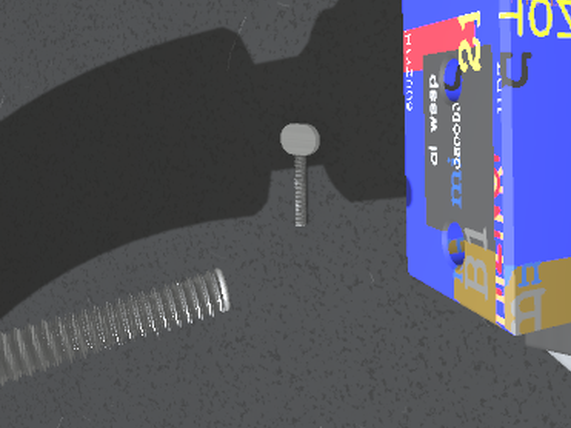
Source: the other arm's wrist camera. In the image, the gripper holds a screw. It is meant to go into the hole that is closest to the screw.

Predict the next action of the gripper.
Tilt the screw's tail end 9° up in the image, pivoting on its leading end. Shift the screw 1 mm up in the image and 2 mm away from the camera. Then slide it straight in.
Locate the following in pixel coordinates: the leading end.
(224, 288)
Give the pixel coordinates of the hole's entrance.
(453, 244)
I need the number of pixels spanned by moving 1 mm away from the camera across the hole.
3.2
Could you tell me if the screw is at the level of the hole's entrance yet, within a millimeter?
No
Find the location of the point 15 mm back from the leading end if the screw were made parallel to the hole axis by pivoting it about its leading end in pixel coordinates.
(60, 314)
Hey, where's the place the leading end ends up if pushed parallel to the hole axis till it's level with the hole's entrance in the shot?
(459, 252)
